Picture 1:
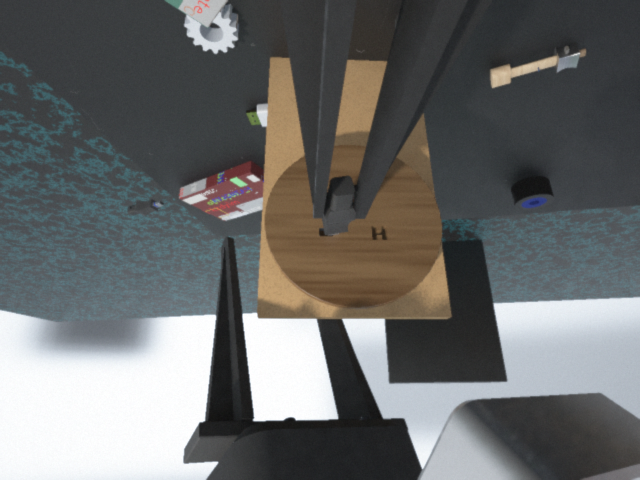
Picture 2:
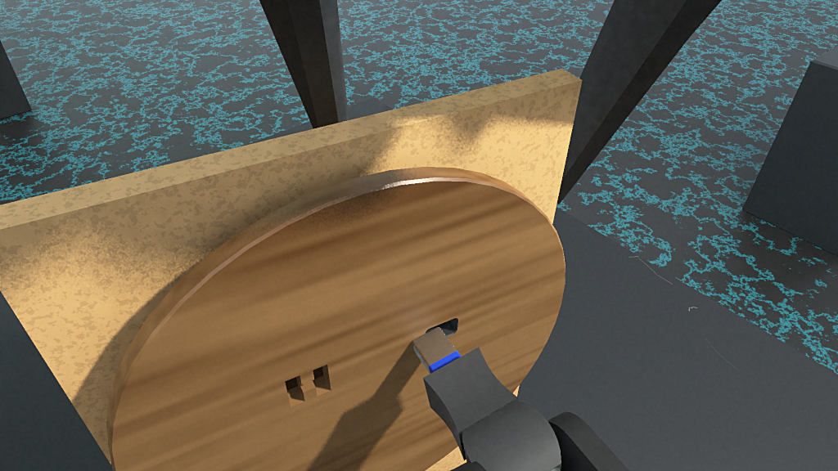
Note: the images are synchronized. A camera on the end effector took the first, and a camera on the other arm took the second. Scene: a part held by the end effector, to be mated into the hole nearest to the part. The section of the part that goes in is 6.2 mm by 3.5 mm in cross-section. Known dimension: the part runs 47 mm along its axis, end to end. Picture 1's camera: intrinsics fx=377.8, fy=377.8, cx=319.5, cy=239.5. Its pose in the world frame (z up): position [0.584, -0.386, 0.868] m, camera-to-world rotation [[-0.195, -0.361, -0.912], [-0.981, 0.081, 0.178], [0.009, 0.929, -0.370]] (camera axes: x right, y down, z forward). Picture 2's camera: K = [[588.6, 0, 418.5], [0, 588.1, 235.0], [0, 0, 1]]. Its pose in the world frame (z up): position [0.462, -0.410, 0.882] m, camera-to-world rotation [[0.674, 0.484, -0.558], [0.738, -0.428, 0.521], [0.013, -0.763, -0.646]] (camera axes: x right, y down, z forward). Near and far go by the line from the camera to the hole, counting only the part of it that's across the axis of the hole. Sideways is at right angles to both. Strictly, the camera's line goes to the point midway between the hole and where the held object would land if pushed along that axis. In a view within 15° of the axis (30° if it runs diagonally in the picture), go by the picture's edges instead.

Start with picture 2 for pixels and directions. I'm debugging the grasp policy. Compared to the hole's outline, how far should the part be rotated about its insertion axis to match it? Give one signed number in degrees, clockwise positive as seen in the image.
10°
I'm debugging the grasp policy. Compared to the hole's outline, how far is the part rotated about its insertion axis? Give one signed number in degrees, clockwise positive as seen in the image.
-10°
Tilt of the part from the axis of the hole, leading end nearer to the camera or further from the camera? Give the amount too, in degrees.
0 degrees
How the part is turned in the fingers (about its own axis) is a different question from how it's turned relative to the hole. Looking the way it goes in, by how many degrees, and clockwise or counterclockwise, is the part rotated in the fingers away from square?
It's rotated 10° counterclockwise away from square.
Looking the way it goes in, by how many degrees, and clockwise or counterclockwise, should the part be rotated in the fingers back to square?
It should be rotated 10° clockwise back to square.
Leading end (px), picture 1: (332, 232)
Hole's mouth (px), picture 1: (326, 232)
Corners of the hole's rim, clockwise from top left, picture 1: (319, 228), (333, 228), (333, 236), (319, 236)
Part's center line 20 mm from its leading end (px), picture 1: (336, 215)
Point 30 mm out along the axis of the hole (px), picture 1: (330, 205)
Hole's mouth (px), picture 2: (441, 331)
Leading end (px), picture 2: (426, 338)
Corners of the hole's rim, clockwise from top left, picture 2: (426, 330), (457, 317), (456, 332), (425, 345)
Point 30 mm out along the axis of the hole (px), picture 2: (534, 457)
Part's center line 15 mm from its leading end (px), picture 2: (467, 397)
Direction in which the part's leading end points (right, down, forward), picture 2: [-0.47, -0.57, 0.67]
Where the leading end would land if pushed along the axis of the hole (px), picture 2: (426, 337)
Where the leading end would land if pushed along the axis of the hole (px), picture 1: (332, 232)
